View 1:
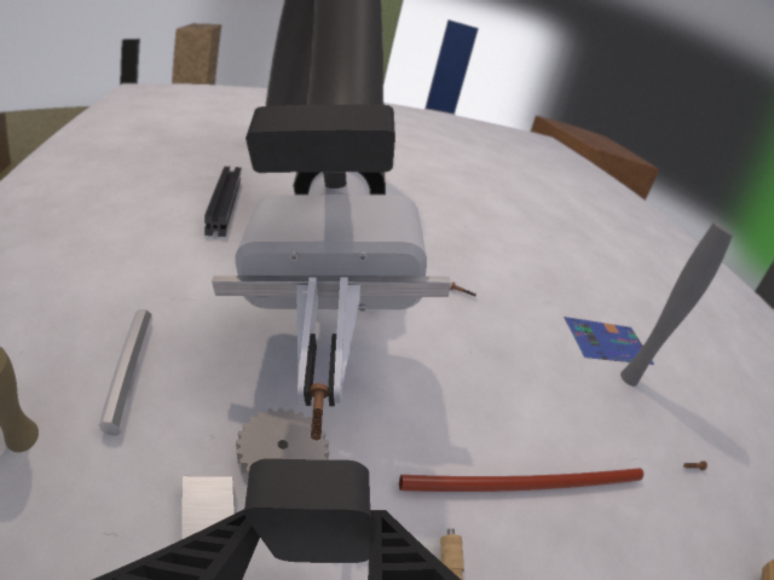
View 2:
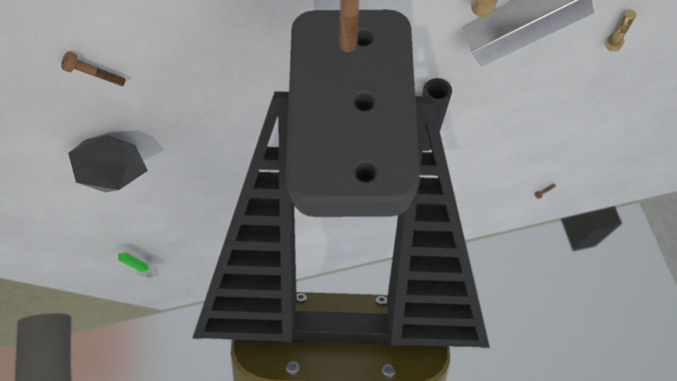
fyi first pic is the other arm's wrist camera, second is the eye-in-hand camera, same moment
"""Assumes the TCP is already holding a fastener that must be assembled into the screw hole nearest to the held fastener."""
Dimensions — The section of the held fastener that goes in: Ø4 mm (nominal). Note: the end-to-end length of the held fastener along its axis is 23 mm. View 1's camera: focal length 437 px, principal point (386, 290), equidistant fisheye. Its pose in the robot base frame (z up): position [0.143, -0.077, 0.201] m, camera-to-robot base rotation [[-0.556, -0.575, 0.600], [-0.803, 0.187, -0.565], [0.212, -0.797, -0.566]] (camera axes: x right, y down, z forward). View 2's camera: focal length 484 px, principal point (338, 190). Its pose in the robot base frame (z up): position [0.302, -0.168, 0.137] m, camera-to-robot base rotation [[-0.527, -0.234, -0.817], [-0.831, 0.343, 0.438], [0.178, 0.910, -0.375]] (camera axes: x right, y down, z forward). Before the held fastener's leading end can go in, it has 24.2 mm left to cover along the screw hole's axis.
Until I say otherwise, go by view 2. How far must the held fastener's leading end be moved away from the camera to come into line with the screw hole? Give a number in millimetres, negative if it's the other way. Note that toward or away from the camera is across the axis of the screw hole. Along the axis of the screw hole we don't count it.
-1

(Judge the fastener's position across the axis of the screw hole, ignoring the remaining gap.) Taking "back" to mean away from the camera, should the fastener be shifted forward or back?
forward

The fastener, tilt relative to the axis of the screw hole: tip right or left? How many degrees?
1 deg left

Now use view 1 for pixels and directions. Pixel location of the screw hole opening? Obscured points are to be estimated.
(326, 496)

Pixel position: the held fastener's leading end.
(315, 437)

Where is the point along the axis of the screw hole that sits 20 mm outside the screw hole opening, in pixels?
(327, 446)

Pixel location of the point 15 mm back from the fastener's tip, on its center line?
(318, 404)

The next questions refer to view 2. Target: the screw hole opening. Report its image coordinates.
(364, 101)

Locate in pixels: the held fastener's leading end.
(348, 44)

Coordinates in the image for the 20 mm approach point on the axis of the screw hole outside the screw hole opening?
(367, 59)

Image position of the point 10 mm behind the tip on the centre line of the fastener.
(349, 16)

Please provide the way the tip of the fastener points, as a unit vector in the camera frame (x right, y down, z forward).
[0.00, 0.31, 0.95]

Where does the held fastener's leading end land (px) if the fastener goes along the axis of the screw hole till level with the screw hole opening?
(347, 97)

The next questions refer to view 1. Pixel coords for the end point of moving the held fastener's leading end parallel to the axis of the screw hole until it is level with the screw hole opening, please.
(313, 497)
